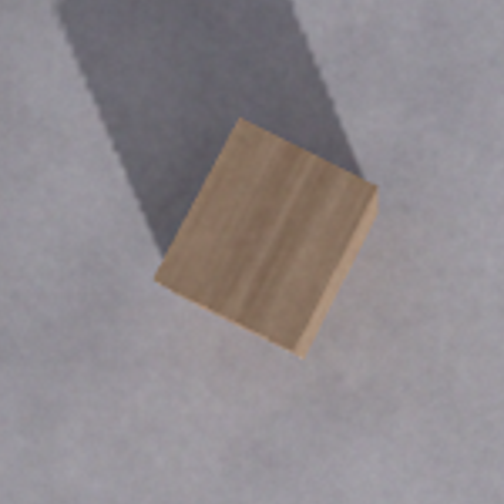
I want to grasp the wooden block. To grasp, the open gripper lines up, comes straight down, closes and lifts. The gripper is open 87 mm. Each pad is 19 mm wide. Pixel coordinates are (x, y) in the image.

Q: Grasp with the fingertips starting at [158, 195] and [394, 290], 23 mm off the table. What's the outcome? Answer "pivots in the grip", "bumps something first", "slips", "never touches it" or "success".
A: success
